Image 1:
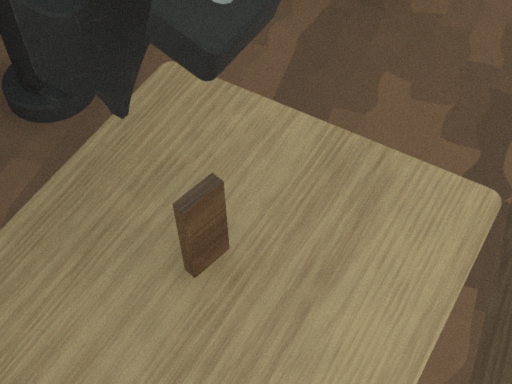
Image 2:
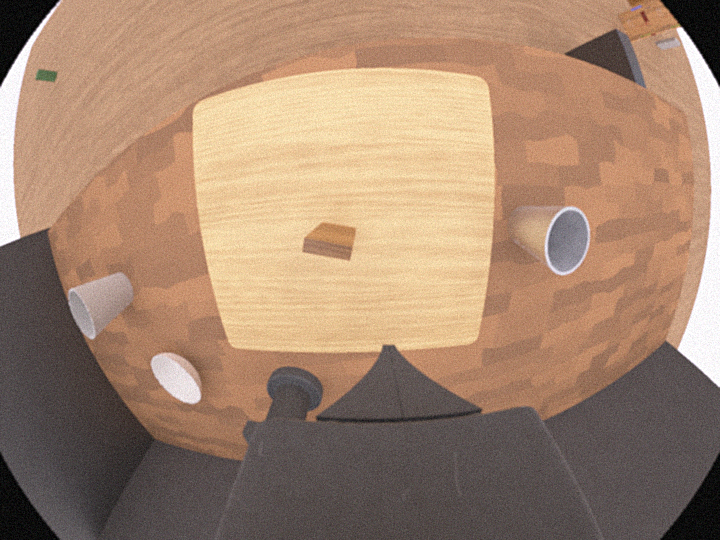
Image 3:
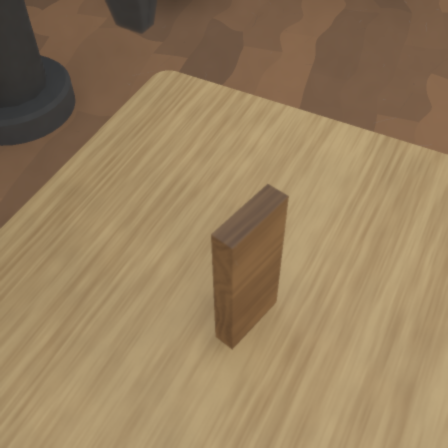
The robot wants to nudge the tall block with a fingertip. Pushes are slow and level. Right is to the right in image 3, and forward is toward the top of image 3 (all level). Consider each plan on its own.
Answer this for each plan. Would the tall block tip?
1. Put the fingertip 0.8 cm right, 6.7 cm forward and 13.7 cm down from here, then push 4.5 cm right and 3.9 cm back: Yes.
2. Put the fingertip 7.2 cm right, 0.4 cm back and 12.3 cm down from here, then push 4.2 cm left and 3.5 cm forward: Yes.
